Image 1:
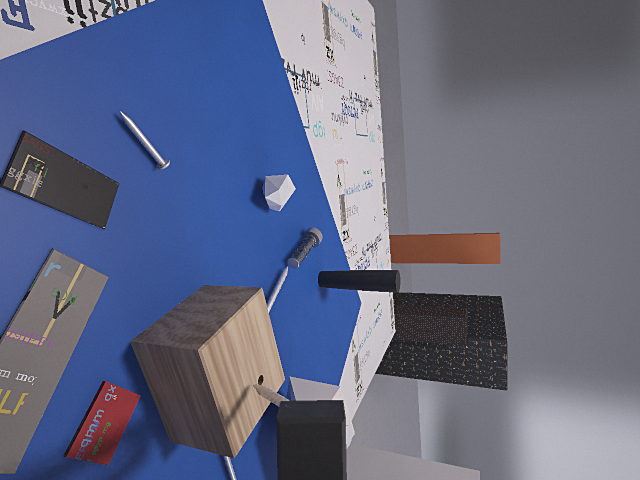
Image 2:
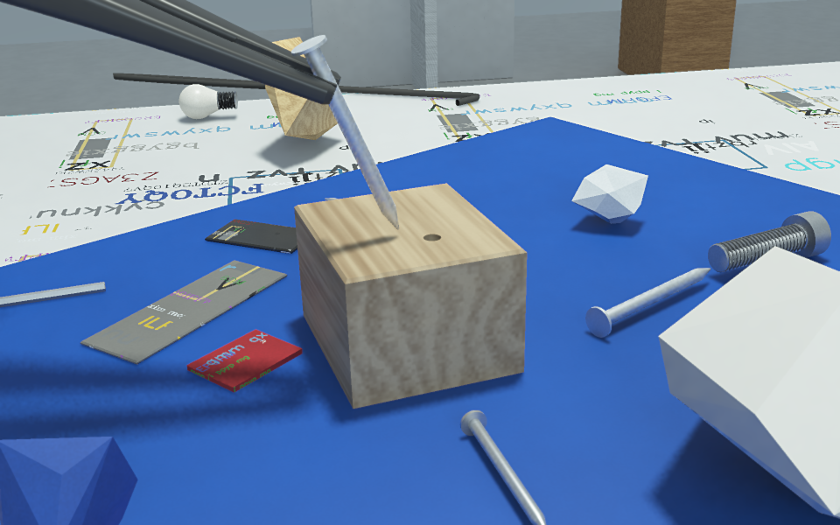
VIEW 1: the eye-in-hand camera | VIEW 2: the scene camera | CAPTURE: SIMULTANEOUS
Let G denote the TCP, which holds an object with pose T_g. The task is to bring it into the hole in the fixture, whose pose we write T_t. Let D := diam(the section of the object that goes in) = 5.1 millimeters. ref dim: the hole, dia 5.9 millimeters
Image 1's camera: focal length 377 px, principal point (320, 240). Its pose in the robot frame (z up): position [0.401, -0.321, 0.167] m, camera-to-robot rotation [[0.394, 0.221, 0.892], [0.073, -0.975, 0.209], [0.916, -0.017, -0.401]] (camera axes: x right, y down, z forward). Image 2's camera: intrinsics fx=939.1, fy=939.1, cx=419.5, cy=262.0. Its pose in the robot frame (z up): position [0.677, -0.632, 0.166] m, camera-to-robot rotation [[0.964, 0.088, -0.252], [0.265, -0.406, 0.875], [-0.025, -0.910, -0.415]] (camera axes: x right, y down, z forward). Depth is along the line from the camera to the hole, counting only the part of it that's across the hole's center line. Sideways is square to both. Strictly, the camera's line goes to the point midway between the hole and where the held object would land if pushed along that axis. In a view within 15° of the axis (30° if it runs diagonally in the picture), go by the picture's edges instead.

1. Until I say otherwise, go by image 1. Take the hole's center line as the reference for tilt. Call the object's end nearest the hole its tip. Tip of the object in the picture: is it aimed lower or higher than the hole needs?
higher

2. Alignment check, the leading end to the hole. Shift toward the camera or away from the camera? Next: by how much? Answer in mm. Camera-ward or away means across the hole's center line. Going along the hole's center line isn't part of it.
away, 10.8 mm

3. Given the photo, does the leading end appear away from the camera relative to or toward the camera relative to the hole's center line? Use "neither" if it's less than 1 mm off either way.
toward

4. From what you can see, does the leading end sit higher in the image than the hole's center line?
no

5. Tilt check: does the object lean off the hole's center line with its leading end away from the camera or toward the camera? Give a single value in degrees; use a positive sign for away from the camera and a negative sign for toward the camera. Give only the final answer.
18

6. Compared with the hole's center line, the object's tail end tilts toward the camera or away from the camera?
toward
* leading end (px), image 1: (253, 385)
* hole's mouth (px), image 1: (260, 380)
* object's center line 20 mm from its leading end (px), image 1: (275, 398)
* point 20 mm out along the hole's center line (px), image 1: (290, 384)
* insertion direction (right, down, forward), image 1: [-0.92, 0.02, 0.40]
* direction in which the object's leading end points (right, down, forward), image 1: [-0.71, -0.08, 0.70]
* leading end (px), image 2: (398, 229)
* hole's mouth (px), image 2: (432, 237)
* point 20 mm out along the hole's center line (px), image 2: (431, 179)
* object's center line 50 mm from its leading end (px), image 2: (333, 95)
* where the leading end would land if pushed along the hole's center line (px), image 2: (398, 236)
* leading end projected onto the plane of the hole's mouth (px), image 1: (249, 384)

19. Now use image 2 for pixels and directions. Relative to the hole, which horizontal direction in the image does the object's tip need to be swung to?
Left

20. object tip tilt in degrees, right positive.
21
